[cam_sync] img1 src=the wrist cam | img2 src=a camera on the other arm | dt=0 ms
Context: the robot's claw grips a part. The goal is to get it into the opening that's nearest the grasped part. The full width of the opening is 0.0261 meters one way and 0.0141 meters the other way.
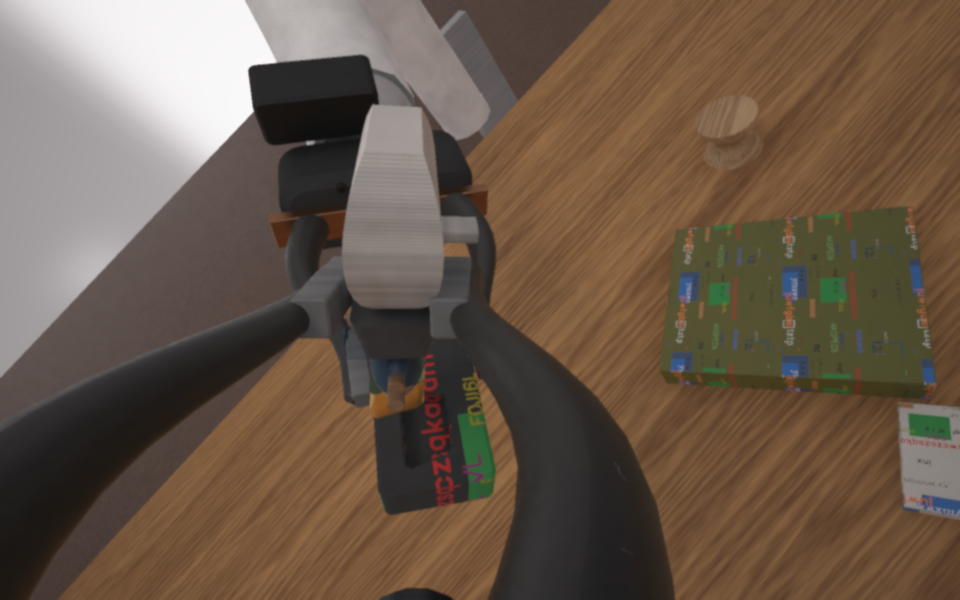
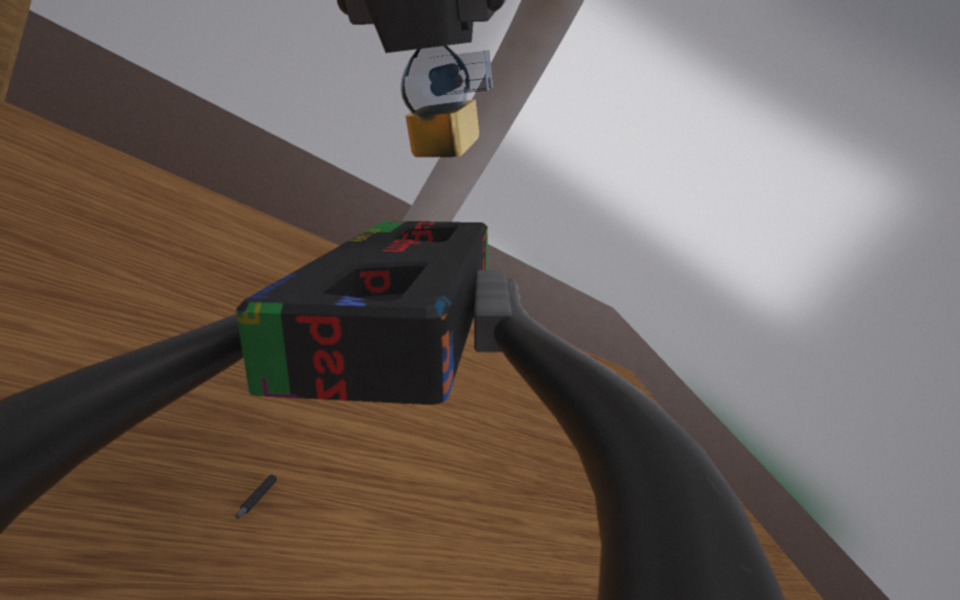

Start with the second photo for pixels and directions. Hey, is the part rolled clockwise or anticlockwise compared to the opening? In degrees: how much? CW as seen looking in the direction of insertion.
5° clockwise

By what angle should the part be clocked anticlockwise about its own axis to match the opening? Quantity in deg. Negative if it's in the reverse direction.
5

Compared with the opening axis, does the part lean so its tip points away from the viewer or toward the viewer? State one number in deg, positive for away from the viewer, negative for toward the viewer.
9

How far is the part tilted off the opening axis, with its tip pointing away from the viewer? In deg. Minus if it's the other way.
9

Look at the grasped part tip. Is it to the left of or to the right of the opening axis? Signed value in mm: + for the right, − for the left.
5.8

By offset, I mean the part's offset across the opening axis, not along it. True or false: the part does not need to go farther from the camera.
False

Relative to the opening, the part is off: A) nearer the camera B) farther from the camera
A

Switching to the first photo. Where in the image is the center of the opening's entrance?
(425, 423)

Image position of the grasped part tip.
(398, 382)

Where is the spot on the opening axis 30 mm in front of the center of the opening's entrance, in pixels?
(420, 369)

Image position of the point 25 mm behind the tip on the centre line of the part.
(397, 312)

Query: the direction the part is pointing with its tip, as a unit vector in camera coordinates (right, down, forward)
[-0.09, 0.79, 0.61]

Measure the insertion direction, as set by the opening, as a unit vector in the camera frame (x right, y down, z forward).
[-0.03, 0.66, 0.75]

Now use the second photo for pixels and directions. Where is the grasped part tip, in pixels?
(445, 148)

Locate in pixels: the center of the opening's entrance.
(426, 232)

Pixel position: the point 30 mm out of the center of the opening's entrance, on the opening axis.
(422, 116)

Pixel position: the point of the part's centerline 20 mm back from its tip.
(434, 63)

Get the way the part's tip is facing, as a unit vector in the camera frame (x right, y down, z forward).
[0.11, 0.89, 0.45]

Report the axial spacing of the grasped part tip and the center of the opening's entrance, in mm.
22.3

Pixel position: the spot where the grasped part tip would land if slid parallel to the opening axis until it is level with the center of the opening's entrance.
(447, 233)

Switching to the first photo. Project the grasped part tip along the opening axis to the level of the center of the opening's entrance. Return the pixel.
(404, 420)

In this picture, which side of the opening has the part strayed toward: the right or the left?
It has strayed toward the left.

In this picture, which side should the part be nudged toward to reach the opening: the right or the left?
It should be nudged toward the right.
